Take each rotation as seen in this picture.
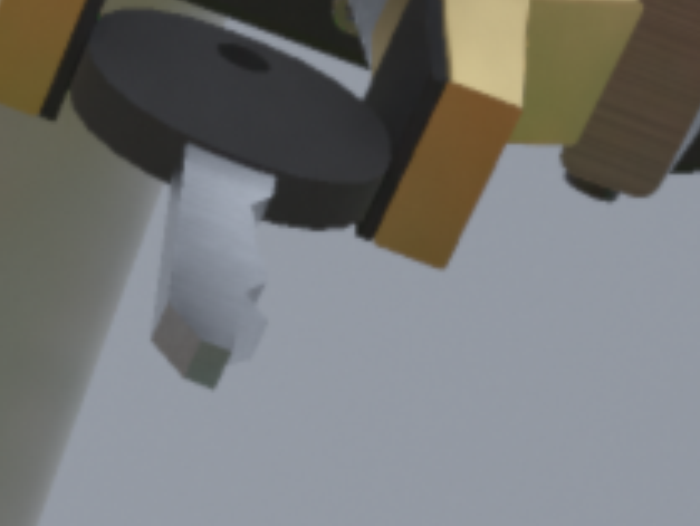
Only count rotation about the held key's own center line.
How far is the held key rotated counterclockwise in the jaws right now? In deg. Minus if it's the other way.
-1
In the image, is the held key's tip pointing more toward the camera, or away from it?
Toward
